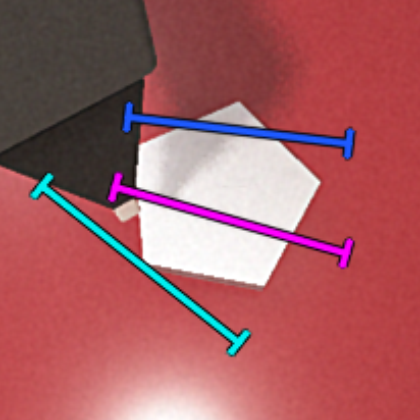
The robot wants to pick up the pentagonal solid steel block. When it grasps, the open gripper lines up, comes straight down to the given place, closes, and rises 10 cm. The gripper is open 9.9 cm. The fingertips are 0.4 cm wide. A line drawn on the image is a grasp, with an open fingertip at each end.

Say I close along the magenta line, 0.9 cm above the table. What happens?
It's held firmly, and lifts cleanly.
